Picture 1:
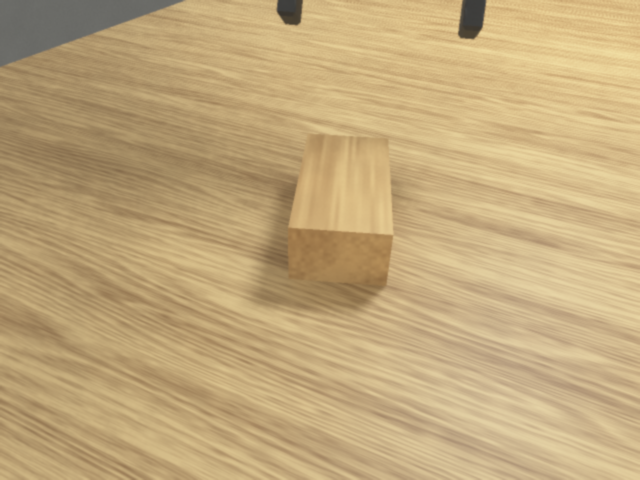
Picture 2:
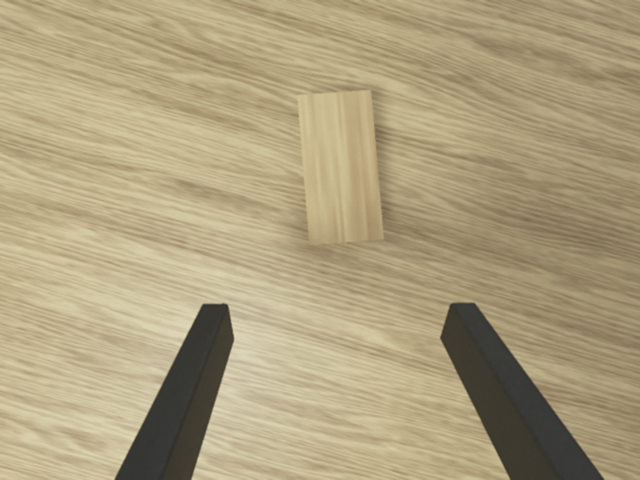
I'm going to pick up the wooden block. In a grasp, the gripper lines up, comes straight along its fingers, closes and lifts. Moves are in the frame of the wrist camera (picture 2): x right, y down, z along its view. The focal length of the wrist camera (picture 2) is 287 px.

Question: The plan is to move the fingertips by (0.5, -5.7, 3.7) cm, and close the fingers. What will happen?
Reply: The fingers miss it, and close on air.

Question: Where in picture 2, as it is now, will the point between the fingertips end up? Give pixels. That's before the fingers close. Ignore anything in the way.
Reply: (343, 187)

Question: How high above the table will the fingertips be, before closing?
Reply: 3.7 cm

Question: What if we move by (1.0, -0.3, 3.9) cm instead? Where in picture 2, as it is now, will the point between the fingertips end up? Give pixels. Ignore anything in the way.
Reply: (353, 292)

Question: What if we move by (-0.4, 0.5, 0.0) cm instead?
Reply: (327, 331)

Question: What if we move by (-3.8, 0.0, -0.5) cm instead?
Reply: (237, 323)

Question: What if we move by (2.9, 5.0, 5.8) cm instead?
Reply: (382, 376)

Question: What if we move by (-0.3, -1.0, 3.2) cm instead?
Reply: (327, 282)

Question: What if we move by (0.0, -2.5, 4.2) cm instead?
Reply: (333, 249)

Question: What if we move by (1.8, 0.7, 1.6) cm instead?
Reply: (378, 325)

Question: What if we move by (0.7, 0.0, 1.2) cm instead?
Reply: (353, 311)
